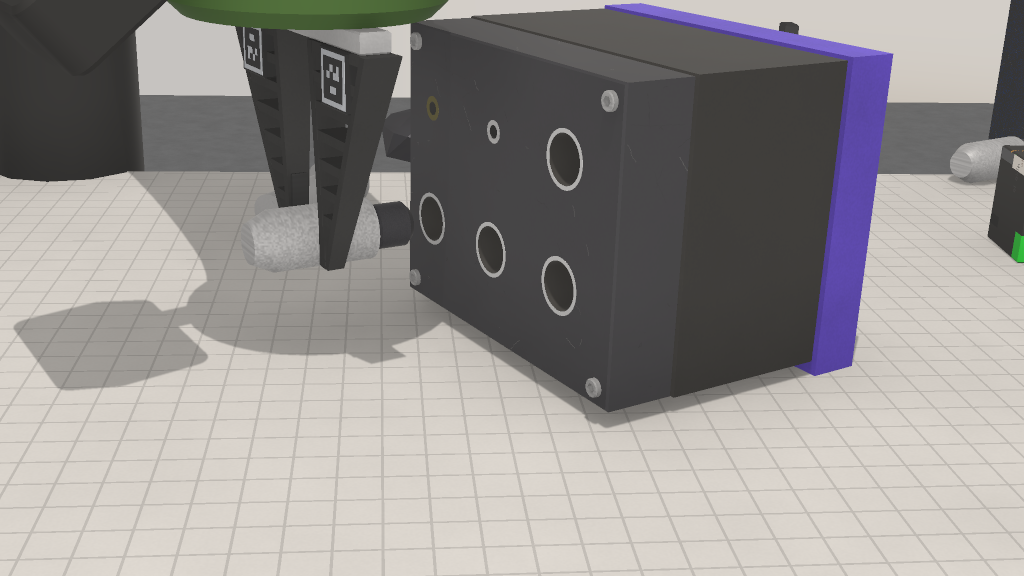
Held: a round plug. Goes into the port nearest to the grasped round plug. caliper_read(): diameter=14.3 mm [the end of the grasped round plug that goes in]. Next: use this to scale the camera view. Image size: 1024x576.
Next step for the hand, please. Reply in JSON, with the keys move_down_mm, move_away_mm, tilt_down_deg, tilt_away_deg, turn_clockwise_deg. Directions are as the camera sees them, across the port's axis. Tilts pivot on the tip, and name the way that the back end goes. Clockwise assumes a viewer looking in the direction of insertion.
{"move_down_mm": 0.0, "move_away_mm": 0.0, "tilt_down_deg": 1, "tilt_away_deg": -2, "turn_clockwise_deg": 0}
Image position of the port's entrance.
[431, 218]
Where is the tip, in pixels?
[407, 222]
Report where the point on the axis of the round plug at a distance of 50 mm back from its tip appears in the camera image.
[258, 242]
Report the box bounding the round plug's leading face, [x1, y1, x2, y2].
[400, 207, 414, 237]
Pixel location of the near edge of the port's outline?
[442, 217]
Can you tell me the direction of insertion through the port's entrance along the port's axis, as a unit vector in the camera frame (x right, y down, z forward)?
[0.84, -0.16, 0.52]
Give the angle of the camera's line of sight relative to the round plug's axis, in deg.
65.3°
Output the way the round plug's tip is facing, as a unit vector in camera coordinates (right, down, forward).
[0.86, -0.15, 0.48]
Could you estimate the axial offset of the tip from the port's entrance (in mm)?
9.0 mm
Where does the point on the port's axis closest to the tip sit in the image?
[407, 222]
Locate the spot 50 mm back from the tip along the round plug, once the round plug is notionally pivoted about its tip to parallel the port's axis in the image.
[260, 244]
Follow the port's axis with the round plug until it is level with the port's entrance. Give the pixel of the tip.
[431, 218]
